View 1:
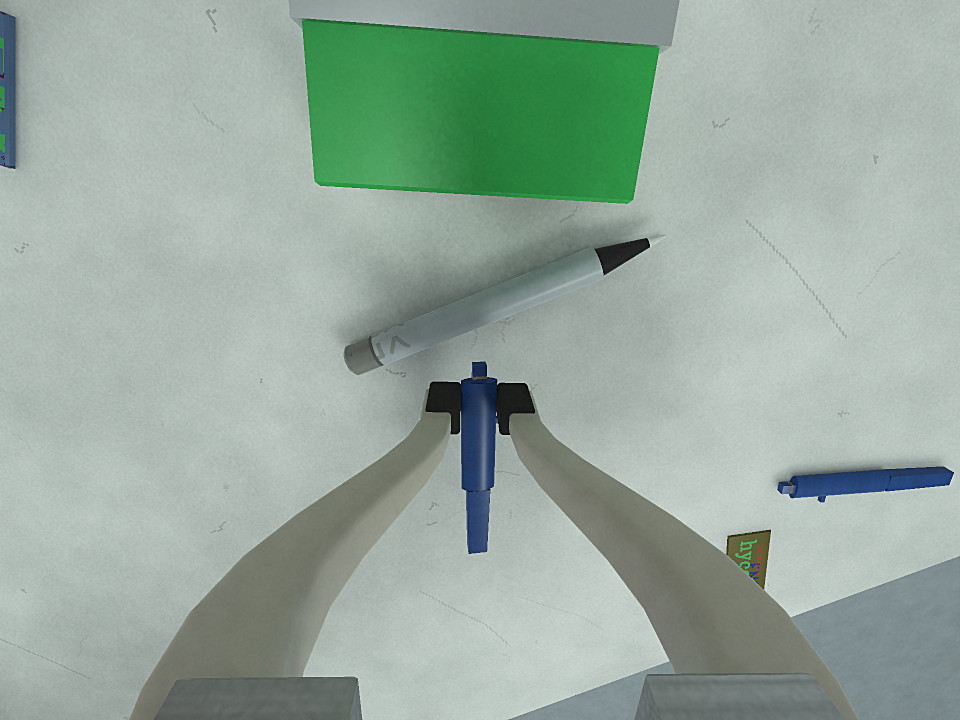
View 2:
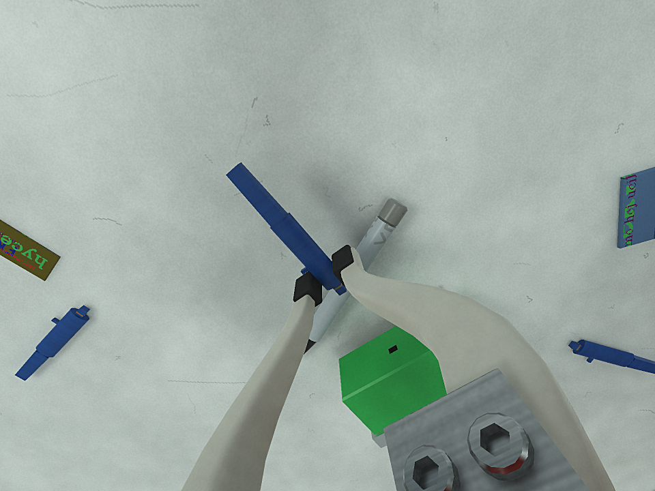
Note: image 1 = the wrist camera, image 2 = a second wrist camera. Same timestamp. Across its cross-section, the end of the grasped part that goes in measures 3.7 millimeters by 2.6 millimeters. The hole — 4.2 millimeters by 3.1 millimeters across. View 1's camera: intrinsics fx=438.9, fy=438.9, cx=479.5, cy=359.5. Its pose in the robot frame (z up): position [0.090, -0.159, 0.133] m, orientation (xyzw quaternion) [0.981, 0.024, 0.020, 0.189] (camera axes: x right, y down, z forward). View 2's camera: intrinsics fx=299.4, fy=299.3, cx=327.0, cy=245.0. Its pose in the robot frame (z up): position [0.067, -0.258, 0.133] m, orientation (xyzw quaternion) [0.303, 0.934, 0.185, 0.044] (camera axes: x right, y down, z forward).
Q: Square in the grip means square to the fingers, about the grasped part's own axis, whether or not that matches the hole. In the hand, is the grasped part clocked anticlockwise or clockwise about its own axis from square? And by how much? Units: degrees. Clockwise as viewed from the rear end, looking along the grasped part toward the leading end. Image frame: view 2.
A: Unclear from this view: somewhere between 39° clockwise and 3° anticlockwise. A closer look or another angle would help.
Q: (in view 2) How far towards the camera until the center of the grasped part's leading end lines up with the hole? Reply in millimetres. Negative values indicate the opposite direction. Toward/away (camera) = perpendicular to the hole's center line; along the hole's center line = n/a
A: -4
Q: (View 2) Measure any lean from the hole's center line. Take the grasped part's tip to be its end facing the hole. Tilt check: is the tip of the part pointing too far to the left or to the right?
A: right
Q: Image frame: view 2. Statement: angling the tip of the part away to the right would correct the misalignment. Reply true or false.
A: false
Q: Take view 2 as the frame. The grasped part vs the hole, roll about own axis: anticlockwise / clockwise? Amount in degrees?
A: Hard to tell from this view: probably between 13° clockwise and 29° anticlockwise. A closer look or another angle would help.
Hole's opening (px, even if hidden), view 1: (488, 194)
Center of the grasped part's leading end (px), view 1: (479, 363)
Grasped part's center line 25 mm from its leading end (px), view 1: (478, 446)
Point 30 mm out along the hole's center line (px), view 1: (481, 318)
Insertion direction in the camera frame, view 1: [0.06, -0.93, -0.37]
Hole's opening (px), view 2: (392, 349)
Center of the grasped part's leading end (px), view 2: (343, 291)
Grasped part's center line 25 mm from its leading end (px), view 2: (303, 247)
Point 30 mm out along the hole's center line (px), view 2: (357, 304)
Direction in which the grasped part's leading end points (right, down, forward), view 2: [0.62, 0.72, 0.31]
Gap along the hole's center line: 41 mm
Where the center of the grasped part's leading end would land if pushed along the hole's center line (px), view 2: (394, 355)
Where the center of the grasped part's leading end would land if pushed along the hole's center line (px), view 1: (489, 195)
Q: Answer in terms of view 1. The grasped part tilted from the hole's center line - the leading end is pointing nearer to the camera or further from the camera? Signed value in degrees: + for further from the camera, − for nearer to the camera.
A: 0
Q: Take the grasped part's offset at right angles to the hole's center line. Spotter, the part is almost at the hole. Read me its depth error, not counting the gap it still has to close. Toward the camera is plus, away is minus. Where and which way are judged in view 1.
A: +4 mm
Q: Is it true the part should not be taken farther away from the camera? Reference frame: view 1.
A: No
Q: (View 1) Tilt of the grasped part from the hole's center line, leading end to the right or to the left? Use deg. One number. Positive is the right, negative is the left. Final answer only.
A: -2
